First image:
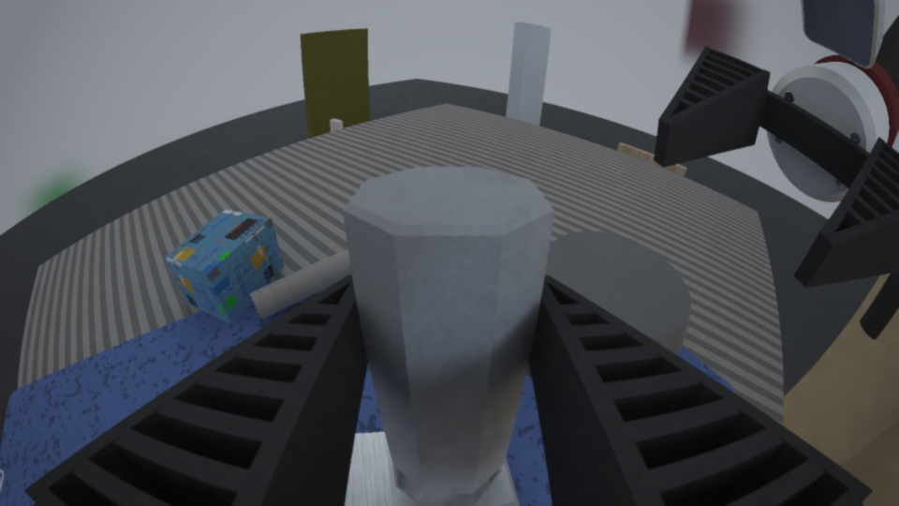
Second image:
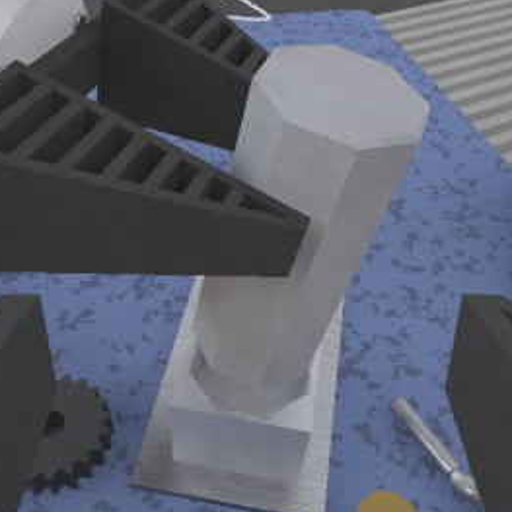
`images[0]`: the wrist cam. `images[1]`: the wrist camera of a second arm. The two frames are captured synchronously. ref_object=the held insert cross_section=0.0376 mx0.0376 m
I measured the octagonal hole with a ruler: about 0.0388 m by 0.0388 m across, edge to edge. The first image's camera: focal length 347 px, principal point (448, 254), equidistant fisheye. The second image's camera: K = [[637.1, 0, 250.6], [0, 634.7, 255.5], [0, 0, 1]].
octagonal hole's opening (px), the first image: (445, 460)
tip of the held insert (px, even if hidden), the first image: (448, 447)
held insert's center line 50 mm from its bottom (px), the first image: (448, 349)
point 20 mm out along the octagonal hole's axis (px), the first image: (447, 442)
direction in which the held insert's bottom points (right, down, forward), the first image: [0.00, 0.88, 0.47]
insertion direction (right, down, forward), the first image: [-0.04, 0.80, 0.60]
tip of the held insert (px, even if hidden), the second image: (254, 336)
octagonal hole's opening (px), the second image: (252, 361)
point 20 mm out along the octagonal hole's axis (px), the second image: (256, 323)
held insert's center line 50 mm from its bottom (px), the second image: (295, 224)
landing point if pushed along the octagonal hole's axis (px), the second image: (251, 362)
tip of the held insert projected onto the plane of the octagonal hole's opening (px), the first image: (447, 460)

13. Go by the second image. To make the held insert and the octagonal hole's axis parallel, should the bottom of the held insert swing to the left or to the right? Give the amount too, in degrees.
right, 9°

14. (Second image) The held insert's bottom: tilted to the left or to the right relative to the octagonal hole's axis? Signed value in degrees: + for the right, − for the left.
-9

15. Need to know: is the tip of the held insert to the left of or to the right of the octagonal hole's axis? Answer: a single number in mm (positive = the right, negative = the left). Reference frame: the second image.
-0.1

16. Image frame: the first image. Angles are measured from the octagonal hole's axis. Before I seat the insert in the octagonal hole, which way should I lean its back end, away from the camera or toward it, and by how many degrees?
Toward the camera, by 8 degrees.
